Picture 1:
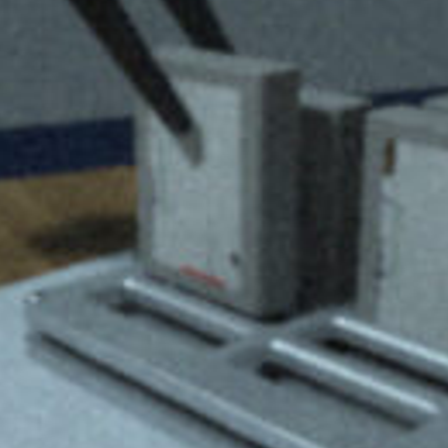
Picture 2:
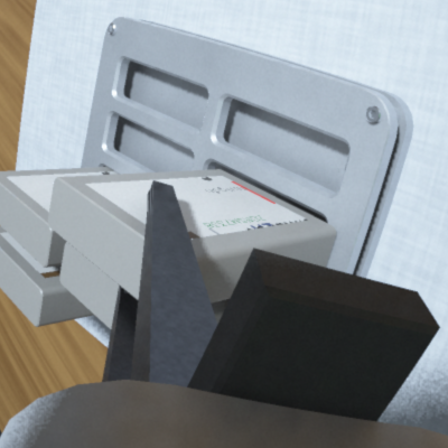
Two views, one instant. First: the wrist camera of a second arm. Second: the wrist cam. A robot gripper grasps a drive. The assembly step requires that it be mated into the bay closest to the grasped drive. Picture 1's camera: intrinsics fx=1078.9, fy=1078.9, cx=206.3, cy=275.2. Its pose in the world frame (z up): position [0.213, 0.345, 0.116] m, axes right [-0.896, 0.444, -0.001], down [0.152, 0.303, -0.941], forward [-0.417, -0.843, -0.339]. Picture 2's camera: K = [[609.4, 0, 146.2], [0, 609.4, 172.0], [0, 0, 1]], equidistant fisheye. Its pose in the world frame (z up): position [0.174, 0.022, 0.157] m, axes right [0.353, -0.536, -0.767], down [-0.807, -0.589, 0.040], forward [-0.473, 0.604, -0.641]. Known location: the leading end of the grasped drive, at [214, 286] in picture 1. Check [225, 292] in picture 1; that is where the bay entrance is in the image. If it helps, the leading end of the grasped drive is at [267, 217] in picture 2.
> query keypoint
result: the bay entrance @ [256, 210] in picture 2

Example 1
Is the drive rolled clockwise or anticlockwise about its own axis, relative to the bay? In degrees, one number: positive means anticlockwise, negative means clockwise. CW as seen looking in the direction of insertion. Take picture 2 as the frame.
0
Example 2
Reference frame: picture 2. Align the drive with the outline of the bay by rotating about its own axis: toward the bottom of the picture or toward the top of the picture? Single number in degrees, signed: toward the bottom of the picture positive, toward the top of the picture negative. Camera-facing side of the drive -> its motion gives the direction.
0
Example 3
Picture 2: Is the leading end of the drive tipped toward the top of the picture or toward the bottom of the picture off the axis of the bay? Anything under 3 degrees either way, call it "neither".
neither
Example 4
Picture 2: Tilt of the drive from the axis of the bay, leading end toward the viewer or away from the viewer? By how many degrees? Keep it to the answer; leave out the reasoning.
0 degrees
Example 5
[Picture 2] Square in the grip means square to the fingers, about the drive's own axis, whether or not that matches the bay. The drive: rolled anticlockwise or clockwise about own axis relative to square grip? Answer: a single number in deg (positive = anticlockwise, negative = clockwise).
8
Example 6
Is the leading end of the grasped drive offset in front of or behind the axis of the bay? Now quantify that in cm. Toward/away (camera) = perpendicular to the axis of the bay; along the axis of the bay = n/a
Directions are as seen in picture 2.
in front, 0.41 cm
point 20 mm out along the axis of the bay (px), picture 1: [225, 219]
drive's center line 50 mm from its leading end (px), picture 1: [213, 101]
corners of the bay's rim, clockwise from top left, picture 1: [144, 275], [186, 263], [313, 310], [271, 325]
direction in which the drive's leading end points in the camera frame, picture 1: [0.00, 0.94, 0.34]
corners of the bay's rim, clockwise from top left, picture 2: [207, 159], [327, 219], [311, 268], [197, 202]
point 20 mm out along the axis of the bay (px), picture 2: [210, 216]
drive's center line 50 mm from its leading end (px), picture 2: [137, 235]
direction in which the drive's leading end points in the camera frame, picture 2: [0.77, -0.04, 0.64]
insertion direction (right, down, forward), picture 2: [0.77, -0.04, 0.64]
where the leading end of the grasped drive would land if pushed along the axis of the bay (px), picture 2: [268, 217]
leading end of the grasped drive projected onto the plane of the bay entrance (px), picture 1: [214, 287]
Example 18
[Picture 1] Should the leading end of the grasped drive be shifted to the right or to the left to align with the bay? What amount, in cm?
right, 0.30 cm
